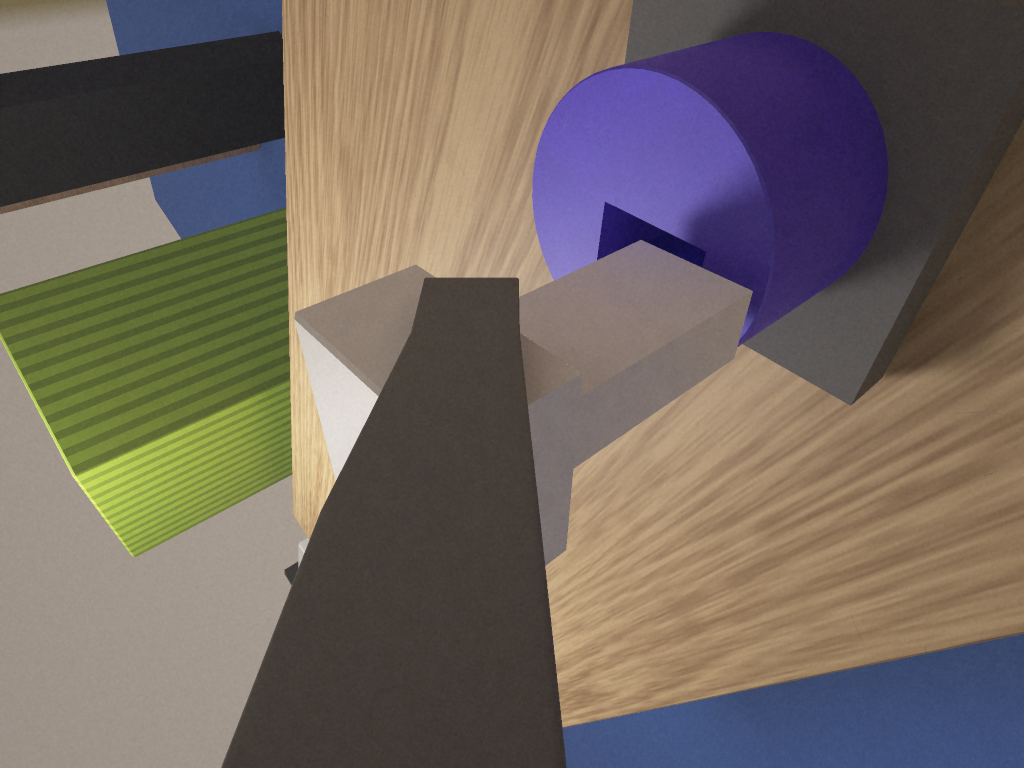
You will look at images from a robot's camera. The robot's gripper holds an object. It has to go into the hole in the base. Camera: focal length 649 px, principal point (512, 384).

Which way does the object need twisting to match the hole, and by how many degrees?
Clockwise, 3°
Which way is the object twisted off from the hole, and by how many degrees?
Counterclockwise, 3°
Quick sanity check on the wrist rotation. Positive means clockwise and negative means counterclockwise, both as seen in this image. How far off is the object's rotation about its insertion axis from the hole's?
-3°
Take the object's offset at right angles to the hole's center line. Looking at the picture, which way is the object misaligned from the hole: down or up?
Down
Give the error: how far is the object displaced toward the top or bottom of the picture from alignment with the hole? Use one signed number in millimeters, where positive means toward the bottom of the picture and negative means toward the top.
+17.3 mm
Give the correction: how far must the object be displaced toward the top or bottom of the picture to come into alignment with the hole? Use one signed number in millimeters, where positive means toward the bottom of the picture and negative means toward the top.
-17.3 mm
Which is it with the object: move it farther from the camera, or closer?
Move it farther from the camera, 15.9 mm.
